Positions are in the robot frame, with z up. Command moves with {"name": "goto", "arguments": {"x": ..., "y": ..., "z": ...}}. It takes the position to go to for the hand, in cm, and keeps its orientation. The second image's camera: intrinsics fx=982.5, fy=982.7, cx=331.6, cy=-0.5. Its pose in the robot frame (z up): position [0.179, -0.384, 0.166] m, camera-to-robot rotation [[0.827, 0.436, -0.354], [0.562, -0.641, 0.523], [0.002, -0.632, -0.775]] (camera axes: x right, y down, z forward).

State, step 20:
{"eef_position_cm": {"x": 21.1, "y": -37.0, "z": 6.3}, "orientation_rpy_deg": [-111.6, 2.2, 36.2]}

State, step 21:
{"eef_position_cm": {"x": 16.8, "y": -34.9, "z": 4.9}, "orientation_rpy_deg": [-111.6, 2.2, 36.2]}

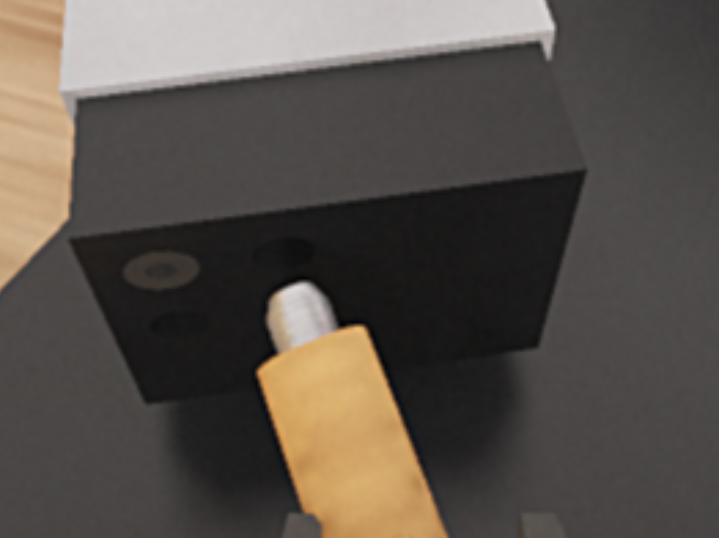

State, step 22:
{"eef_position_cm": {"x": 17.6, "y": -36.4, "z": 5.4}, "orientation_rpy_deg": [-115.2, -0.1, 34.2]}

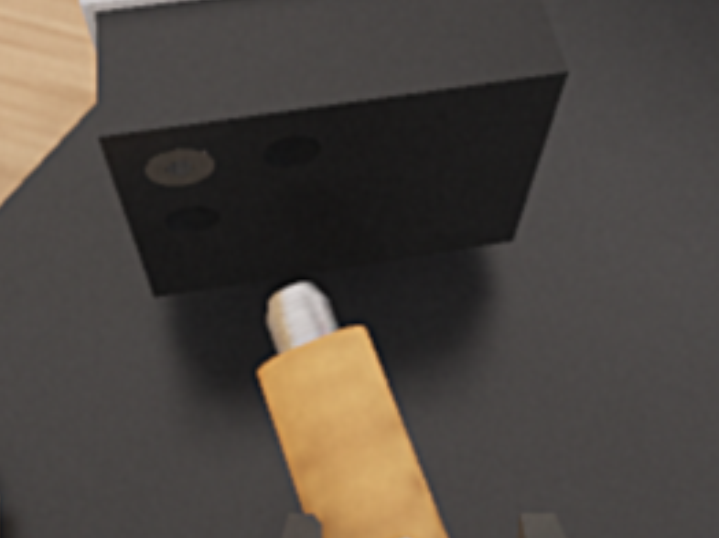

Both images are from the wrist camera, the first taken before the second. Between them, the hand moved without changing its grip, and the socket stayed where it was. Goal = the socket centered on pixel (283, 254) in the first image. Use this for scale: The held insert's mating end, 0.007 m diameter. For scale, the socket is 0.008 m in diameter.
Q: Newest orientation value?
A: [-115.2, -0.1, 34.2]
